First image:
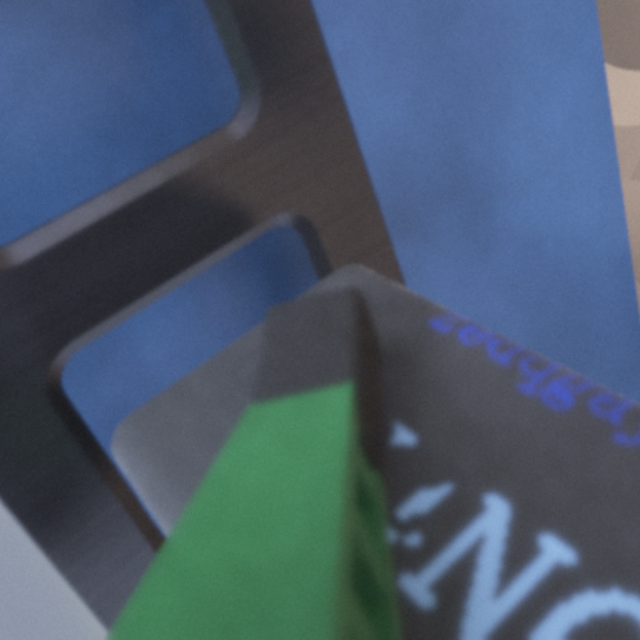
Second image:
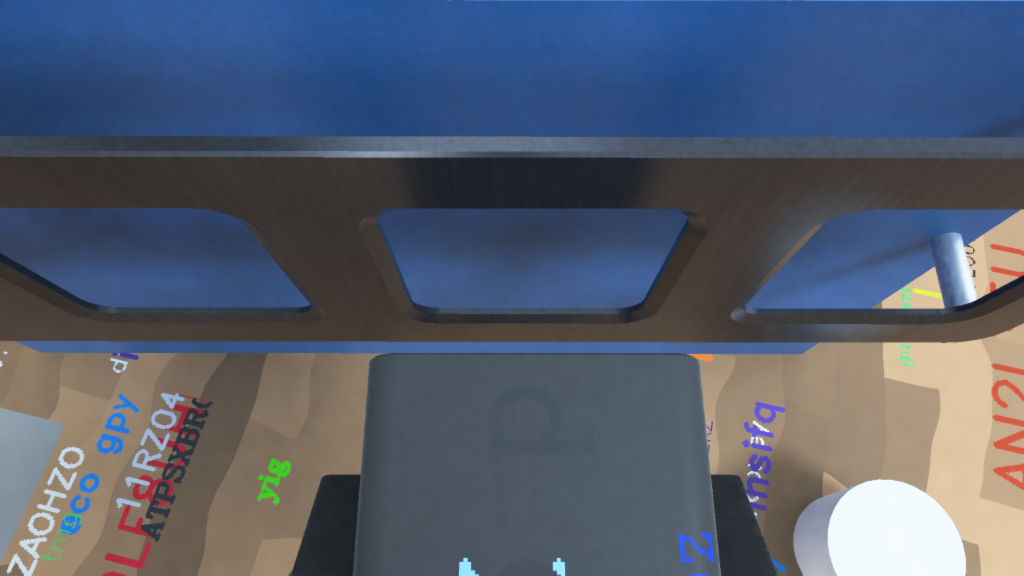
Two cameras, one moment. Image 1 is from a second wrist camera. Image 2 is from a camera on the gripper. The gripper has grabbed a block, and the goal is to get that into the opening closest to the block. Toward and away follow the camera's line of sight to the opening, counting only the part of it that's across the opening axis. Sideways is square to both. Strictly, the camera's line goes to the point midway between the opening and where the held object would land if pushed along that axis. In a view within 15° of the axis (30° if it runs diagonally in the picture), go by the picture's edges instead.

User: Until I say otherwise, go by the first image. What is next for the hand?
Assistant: It's lined up and straight, so push it straight in.
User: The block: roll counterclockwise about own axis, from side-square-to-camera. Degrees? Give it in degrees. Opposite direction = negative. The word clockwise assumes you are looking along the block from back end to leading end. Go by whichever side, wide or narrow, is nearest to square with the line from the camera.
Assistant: -15
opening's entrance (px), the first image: x=236, y=390
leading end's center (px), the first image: x=293, y=443
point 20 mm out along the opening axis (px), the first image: x=314, y=461
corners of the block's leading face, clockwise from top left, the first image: x=97, y=433, x=360, y=251, x=432, y=449, x=229, y=627
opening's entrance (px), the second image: x=530, y=277
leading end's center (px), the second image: x=530, y=389
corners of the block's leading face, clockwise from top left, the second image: x=362, y=352, x=707, y=352, x=643, y=414, x=411, y=414
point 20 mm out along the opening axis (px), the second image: x=531, y=426
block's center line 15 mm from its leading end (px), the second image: x=531, y=513
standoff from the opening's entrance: 15.2 mm
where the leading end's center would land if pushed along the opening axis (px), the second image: x=529, y=277
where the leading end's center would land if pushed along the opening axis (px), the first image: x=236, y=391
